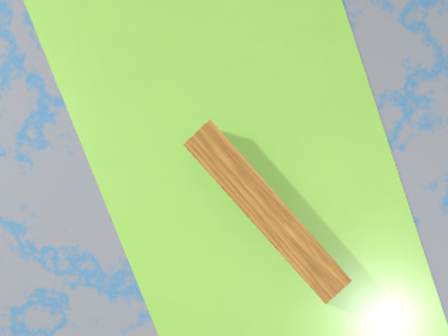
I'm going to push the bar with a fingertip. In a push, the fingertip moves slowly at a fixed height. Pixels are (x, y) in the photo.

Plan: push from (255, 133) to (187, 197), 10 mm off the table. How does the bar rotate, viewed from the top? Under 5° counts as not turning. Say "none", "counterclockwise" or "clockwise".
counterclockwise
